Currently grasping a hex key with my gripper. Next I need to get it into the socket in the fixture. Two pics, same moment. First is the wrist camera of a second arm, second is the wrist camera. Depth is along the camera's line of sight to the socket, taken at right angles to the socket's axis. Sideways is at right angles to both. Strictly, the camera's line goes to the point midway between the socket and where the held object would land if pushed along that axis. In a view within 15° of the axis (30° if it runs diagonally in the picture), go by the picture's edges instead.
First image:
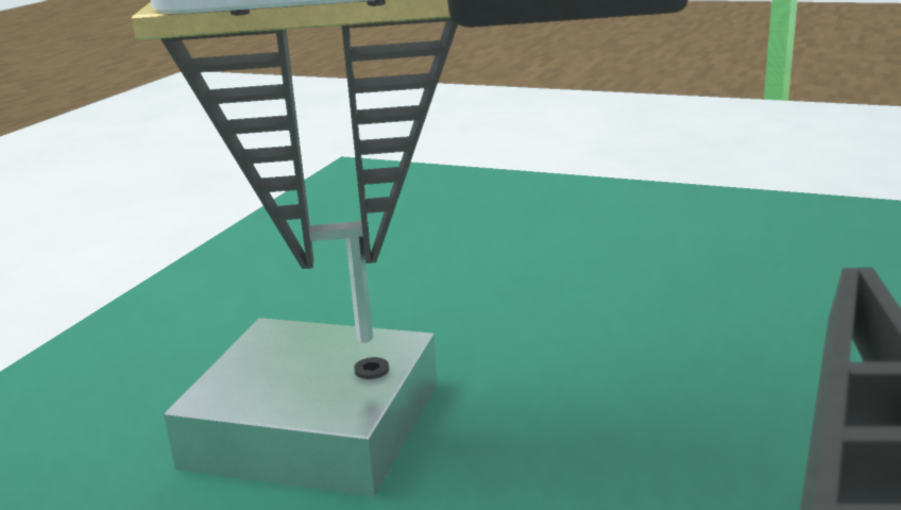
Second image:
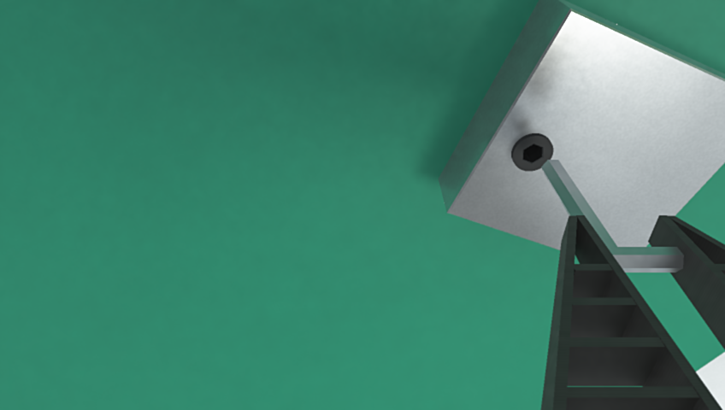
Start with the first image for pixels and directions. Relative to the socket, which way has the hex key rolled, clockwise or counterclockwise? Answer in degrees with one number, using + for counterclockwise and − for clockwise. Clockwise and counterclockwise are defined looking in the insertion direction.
+21

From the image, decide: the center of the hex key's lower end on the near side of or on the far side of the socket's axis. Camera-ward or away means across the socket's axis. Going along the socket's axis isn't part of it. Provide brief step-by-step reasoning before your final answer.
The first image: tip at [365, 339], socket at [371, 365]
The second image: tip at [550, 166], socket at [533, 154]
Let g be the gap along the axis, d the offset away from the first image's camera, and s the offset to the right in the first image
s ≈ -1.1 mm
In the first image it looks 8.2 mm out along the axis: 0.87 g + 0.49 d = 8.2
In the second image it looks 2.1 mm across the axis (right is positive): -0.57 d - 0.82 s = 2.1
Solving: g = 10.6 mm, d = -2.1 mm
Answer: near side
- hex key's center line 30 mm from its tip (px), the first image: [355, 249]
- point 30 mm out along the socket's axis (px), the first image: [362, 278]
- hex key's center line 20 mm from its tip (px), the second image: [579, 211]
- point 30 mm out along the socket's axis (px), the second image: [571, 217]
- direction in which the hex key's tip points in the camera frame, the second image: [0.00, -0.58, 0.82]
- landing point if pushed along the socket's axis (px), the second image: [538, 147]
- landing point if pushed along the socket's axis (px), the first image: [368, 369]

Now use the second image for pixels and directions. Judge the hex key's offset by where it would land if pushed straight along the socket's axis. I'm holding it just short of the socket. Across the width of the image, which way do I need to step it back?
To the left.

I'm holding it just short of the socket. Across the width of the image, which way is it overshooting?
To the right.
